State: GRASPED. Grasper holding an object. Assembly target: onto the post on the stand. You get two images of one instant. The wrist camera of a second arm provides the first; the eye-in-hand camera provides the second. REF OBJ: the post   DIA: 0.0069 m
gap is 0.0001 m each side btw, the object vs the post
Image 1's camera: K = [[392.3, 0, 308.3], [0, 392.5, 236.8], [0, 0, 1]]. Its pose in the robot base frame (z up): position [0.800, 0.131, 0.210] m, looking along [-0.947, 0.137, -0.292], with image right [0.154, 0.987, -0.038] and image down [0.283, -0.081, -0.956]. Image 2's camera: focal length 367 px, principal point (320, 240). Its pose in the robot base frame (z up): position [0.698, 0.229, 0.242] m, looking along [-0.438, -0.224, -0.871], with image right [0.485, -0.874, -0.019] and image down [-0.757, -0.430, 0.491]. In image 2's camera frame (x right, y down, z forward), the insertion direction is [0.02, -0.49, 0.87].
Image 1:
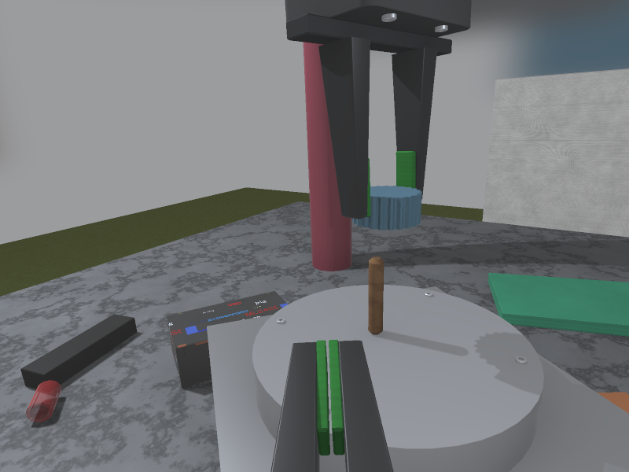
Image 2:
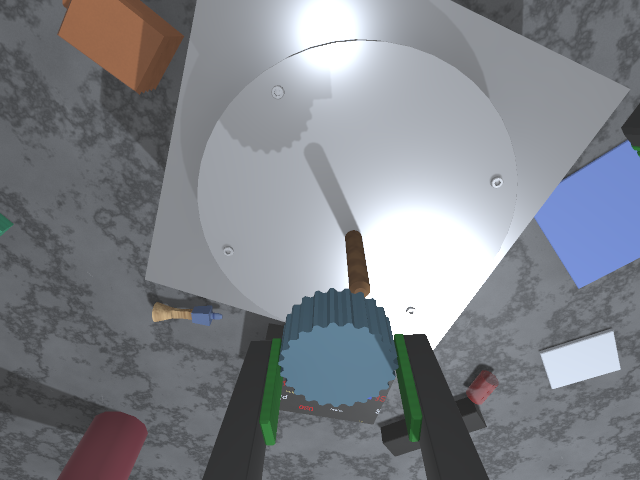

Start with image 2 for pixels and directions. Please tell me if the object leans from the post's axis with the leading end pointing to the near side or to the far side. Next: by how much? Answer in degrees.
0 degrees
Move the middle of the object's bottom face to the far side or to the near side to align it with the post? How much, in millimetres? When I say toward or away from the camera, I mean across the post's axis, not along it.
Near side, 0.8 mm
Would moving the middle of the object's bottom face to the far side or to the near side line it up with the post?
Near side
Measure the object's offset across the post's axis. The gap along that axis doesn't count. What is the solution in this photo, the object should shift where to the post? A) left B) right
B
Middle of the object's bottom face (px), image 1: (385, 220)
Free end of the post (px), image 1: (376, 258)
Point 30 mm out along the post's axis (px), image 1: (377, 192)
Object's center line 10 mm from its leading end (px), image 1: (386, 199)
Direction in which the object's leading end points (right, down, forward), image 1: [0.03, 0.95, 0.30]
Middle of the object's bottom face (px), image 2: (337, 330)
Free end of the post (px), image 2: (360, 292)
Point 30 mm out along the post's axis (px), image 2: (369, 367)
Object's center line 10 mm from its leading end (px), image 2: (337, 357)
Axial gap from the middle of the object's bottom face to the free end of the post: 15.5 mm
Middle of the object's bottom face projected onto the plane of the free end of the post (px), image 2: (336, 296)
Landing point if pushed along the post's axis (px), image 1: (385, 253)
